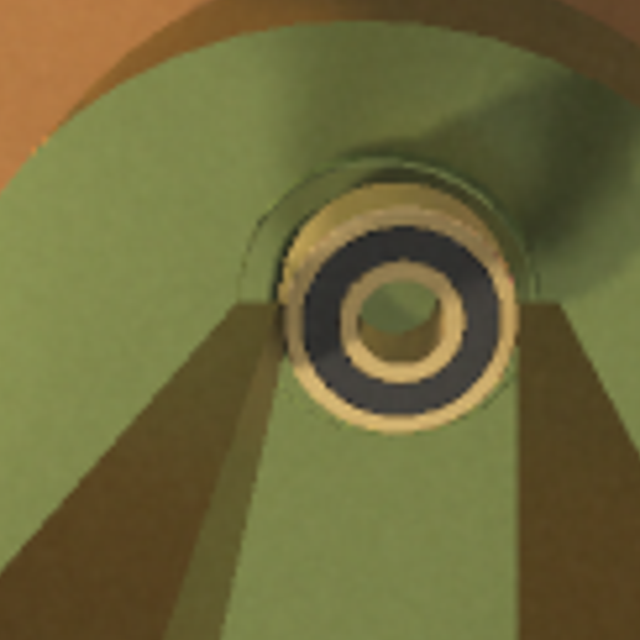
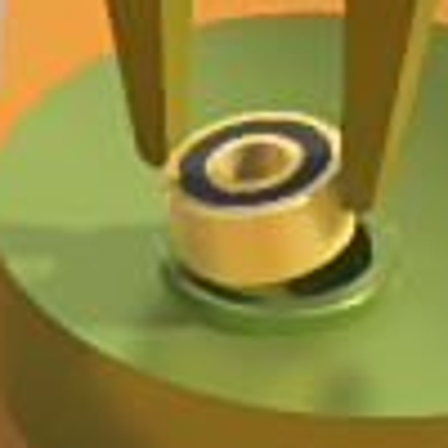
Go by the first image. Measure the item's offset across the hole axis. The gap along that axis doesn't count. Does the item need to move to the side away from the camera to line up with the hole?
Yes
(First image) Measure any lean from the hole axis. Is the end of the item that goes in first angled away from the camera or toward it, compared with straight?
away
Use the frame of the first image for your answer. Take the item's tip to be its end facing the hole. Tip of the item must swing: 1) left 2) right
2
